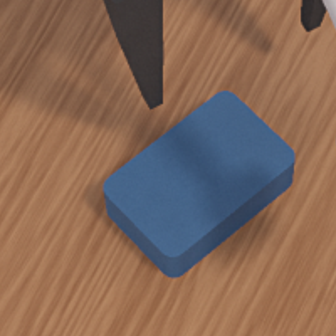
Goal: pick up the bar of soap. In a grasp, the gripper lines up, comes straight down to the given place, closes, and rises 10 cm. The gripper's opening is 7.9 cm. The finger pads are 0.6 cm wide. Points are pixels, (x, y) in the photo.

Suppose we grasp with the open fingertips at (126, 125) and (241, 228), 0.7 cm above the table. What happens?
It's held firmly, and lifts cleanly.
